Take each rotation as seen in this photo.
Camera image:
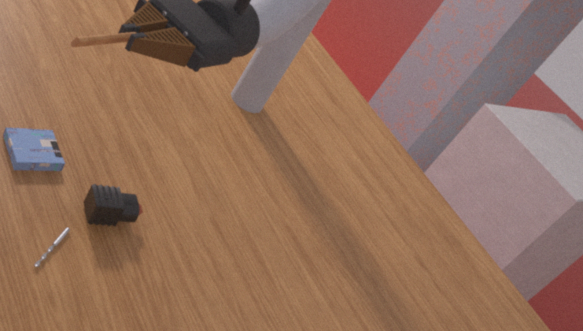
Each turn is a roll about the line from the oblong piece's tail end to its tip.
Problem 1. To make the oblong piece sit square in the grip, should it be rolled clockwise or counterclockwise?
counterclockwise
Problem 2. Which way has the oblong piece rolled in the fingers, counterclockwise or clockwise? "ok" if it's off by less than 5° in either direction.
clockwise
